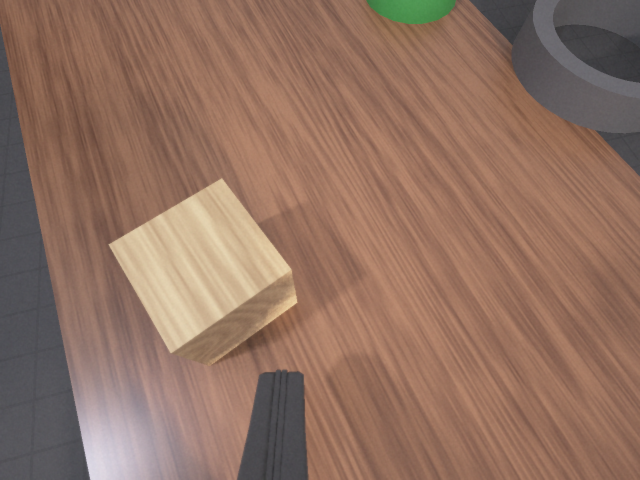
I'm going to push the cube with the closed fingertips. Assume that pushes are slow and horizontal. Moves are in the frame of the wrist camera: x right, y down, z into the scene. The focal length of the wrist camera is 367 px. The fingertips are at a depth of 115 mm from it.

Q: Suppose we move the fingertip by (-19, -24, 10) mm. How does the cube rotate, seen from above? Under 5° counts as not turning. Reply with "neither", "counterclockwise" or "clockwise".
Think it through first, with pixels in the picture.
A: The push goes from (282, 382) to (229, 300).
In the picture, it goes mostly up.
The center of mass is at (215, 277). Projected to the push's height, it's at (207, 267).
The push's line passes through the center of mass.
Pushing up, through the center of mass, slides it with almost no turn.
Answer: neither

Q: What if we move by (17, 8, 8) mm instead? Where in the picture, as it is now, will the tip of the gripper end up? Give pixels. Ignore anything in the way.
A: (334, 395)

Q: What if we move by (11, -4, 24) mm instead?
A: (316, 346)

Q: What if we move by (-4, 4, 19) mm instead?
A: (276, 372)

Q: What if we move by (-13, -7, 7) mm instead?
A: (246, 354)
